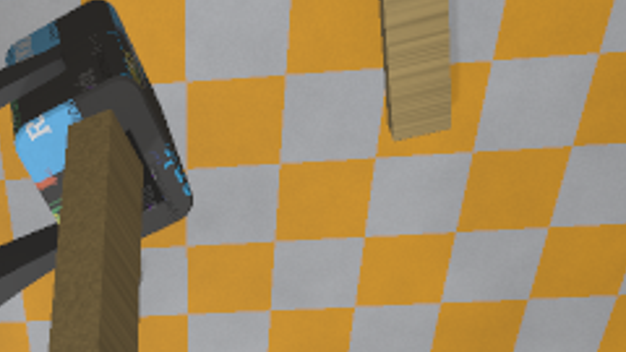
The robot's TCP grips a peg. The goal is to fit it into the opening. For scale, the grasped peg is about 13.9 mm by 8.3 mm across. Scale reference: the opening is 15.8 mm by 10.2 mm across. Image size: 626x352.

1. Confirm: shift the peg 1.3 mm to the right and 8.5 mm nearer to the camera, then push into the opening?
Not yet. That move goes the wrong way. Tilt the peg's tail end 12° to the right and 12° nearer to the camera, pivoting on its tip. Shift the peg 1.3 mm to the right and 8.5 mm further from the camera. Then push it straight in.
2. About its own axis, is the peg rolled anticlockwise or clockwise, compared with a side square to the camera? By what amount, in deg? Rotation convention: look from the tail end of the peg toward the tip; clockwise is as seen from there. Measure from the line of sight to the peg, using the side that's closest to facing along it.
anticlockwise, 28°
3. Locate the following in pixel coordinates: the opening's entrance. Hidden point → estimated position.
[122, 179]
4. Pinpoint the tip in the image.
[106, 145]
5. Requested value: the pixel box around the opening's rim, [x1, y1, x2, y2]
[79, 130, 165, 225]
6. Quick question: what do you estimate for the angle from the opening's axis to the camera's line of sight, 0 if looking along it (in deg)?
29°
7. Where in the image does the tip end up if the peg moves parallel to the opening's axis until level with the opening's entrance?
[105, 139]
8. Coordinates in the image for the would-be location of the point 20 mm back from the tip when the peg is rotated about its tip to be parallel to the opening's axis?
[120, 200]
